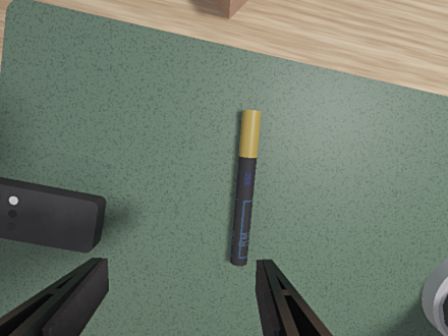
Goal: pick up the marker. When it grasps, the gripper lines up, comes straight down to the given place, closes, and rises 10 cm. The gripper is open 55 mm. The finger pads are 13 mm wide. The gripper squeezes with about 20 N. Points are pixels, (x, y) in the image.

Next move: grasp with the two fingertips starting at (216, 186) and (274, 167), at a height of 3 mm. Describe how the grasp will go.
It's held firmly, and lifts cleanly.
